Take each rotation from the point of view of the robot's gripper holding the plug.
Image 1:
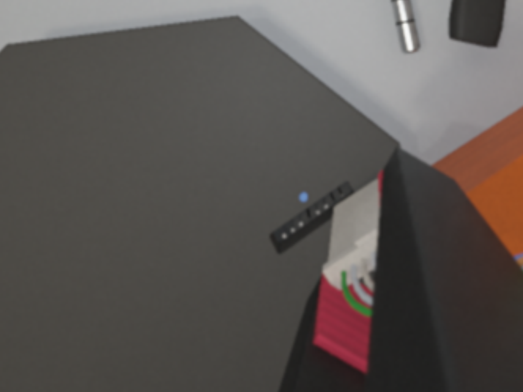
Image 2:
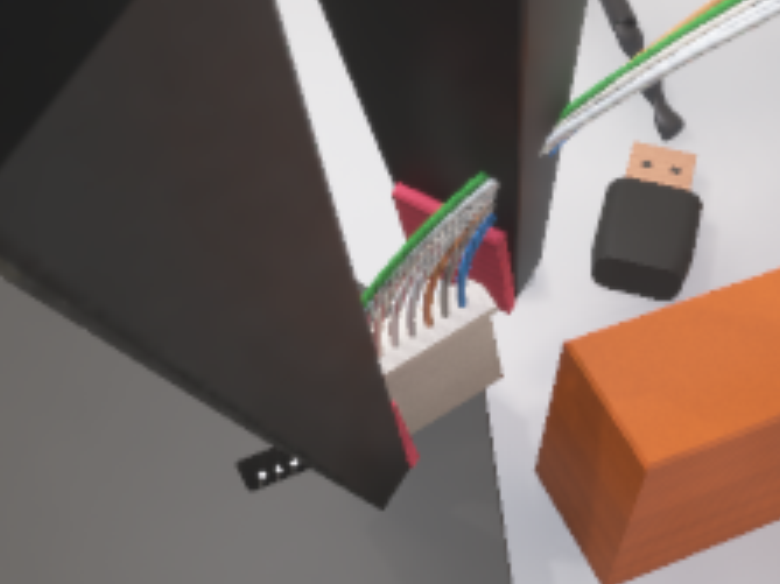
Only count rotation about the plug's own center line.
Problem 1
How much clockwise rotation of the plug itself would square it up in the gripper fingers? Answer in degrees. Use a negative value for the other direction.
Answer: -27
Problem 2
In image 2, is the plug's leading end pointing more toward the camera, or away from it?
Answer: Away
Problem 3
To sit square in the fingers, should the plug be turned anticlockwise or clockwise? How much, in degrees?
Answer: 27° anticlockwise
